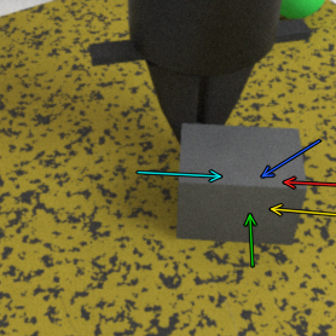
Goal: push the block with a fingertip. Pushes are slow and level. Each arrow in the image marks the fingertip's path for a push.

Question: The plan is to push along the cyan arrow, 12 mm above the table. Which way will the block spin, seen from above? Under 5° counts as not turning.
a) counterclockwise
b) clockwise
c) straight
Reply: b
